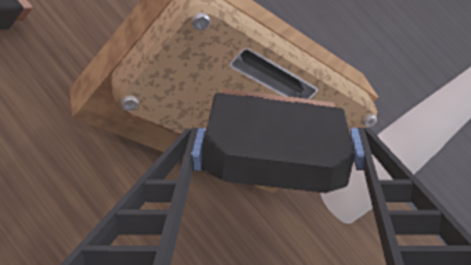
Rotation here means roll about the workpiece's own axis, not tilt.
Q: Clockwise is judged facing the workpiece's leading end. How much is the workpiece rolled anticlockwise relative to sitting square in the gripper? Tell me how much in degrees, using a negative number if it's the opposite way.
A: 8

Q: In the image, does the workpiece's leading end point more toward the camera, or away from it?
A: Away
